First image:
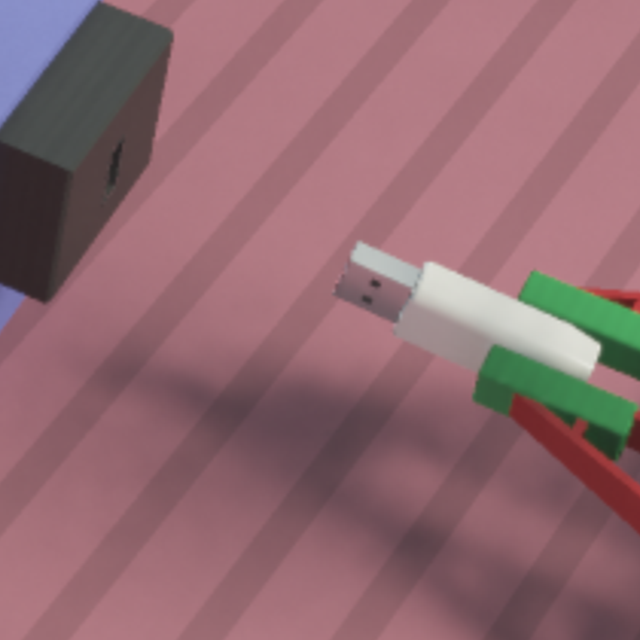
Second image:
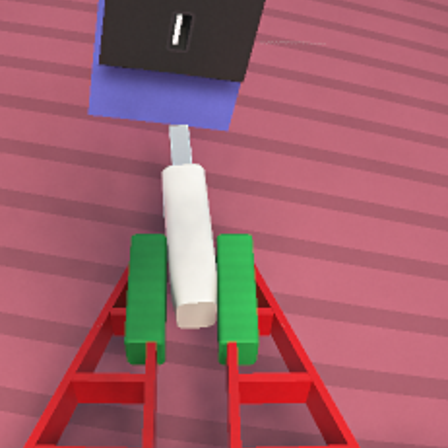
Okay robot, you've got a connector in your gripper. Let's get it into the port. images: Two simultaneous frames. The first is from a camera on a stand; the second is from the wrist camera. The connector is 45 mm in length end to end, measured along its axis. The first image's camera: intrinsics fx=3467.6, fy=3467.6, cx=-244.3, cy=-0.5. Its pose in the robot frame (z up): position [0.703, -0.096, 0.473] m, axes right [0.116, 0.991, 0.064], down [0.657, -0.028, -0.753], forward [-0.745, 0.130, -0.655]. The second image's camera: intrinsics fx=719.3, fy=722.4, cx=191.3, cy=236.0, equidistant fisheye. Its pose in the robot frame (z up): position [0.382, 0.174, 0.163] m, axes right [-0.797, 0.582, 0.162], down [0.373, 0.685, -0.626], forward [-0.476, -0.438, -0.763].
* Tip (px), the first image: (344, 268)
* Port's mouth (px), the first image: (113, 170)
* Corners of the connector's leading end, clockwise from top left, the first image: (358, 240), (350, 259), (331, 295), (339, 276)
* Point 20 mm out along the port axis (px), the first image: (215, 213)
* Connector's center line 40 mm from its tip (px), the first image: (559, 365)
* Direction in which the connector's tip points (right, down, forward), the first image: [-0.90, -0.41, 0.15]
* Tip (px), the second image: (178, 140)
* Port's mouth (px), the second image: (180, 32)
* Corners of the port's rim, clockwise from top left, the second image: (175, 13), (192, 15), (185, 50), (169, 48)
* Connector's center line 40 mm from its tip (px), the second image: (194, 295)
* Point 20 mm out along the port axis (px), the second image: (179, 75)
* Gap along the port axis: 44.7 mm
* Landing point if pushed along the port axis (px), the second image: (180, 32)
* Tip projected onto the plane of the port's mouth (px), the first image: (113, 170)

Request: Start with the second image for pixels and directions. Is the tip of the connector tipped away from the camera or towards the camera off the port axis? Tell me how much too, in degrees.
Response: Towards, 9.8°

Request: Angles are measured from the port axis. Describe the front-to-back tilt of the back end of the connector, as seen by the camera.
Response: Leaning away from the camera

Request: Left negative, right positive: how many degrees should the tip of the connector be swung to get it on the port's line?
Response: 5.6°

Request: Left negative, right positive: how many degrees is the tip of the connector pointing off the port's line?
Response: -5.6°

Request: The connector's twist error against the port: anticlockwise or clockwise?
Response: The twist error is anticlockwise.

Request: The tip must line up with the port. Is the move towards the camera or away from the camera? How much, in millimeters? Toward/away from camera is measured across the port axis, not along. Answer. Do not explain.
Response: Towards, 0.1 mm

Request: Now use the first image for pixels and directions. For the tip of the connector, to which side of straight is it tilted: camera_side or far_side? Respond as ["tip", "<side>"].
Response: ["tip", "camera_side"]

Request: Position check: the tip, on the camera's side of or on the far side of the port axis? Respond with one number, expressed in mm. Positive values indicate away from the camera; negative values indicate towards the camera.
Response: 0.1
